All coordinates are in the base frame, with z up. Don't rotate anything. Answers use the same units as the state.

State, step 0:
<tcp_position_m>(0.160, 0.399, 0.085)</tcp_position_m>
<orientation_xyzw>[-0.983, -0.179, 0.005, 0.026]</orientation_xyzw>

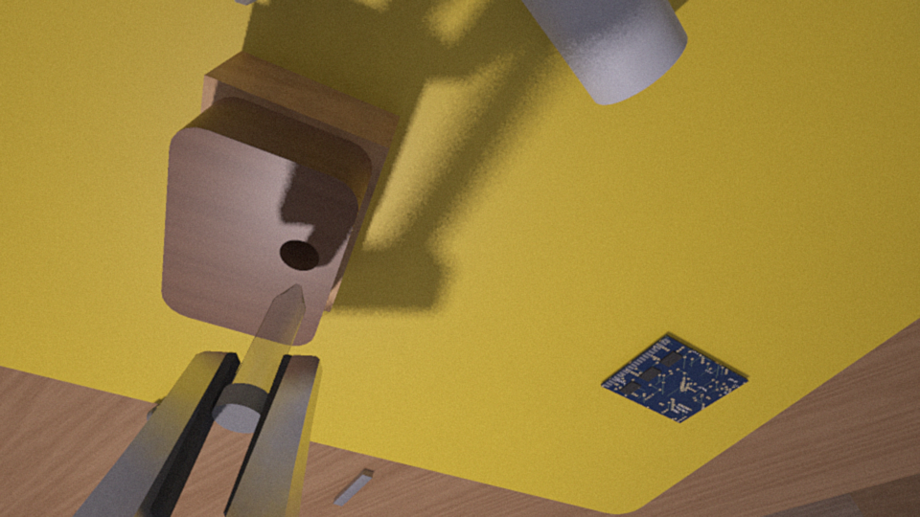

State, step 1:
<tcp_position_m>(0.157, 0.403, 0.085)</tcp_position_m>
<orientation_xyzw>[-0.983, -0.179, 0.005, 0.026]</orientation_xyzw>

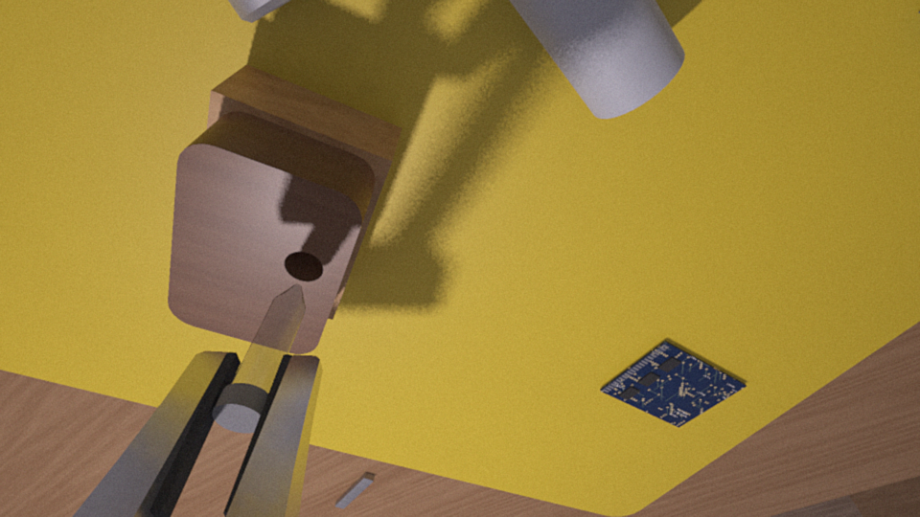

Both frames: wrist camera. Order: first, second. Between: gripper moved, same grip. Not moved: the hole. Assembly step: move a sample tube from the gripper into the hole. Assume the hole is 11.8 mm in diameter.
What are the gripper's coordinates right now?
(0.157, 0.403, 0.085)
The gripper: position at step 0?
(0.160, 0.399, 0.085)
